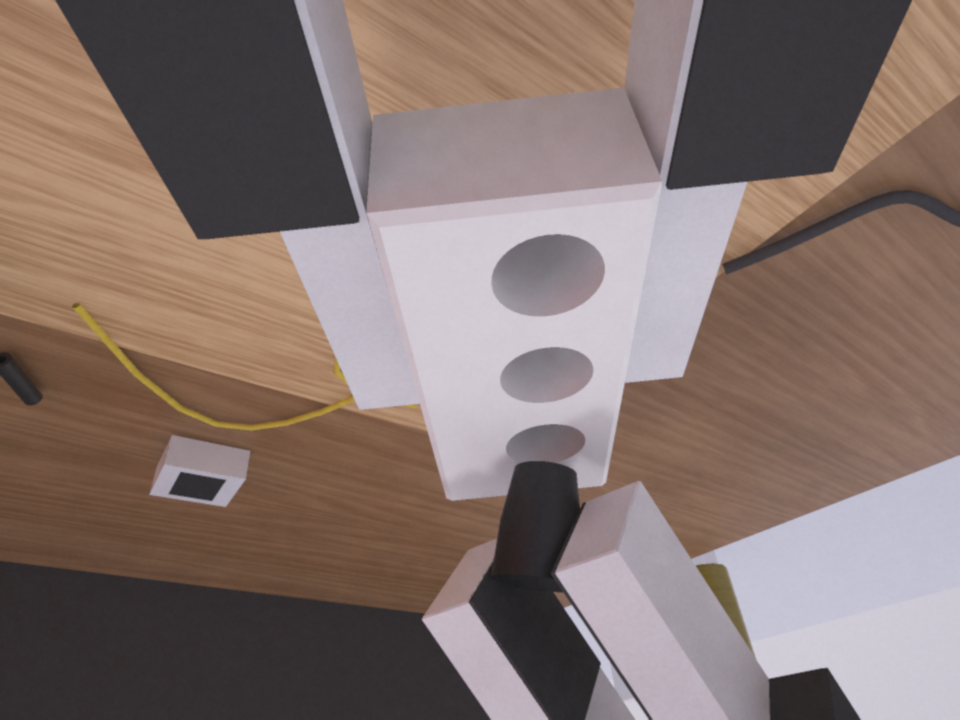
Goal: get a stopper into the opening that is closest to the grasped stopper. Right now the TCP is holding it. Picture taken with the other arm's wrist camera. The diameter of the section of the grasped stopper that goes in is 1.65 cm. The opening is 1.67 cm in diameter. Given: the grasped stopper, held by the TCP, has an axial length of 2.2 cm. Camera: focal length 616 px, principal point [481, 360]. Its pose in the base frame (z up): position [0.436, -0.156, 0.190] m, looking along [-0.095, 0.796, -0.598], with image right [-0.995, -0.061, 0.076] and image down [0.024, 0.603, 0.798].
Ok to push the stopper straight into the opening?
Not yet. Tilt the stopper's tail end 13° to the right and 8° nearer to the camera, pivoting on its leading end. Shift the stopper 0.8 mm to the right and 3.2 mm nearer to the camera. Then push it straight in.
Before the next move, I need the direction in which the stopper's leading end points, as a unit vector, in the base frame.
[-0.20, -0.17, -0.97]
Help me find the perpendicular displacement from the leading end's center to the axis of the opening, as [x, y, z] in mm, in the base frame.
[-0.1, -3.3, -0.1]
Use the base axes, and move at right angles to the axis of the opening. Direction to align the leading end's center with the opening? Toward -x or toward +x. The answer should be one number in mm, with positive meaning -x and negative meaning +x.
0.1
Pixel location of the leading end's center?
[545, 471]
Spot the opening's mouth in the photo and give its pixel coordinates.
[545, 445]
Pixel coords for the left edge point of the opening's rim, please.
[506, 450]
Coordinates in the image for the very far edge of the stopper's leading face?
[548, 481]
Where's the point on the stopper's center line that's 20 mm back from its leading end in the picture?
[536, 570]
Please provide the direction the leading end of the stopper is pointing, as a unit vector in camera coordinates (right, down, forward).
[0.13, -0.88, 0.46]
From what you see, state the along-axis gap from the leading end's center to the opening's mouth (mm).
4.3 mm
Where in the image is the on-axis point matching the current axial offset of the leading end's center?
[548, 463]
